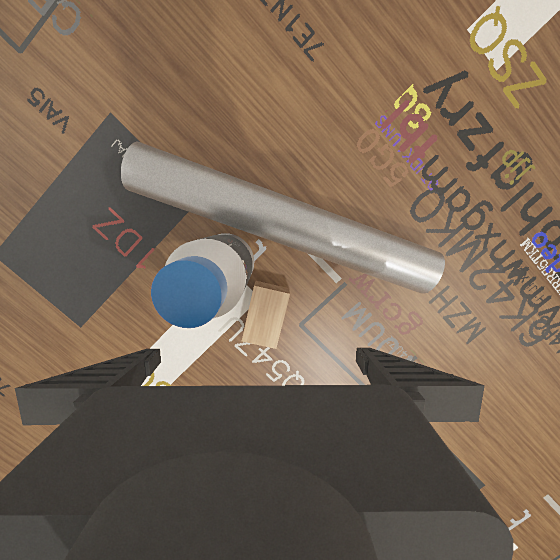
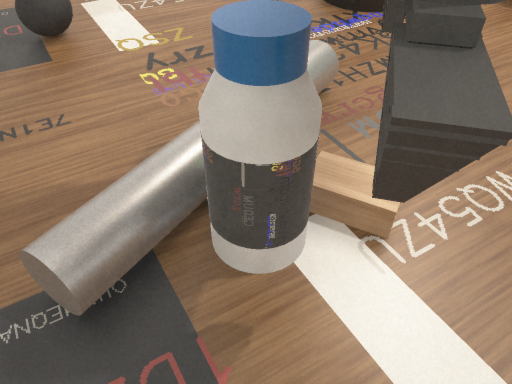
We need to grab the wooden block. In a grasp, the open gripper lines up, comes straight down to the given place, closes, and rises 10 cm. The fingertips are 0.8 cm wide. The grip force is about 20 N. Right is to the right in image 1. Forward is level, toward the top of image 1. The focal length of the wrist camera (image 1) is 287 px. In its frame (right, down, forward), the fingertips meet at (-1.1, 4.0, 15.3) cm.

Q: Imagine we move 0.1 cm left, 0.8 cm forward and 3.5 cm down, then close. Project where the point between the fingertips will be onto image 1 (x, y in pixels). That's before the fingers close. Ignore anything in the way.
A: (260, 318)

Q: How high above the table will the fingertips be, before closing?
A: 2.6 cm

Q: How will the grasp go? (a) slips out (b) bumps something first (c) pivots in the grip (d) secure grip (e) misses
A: e
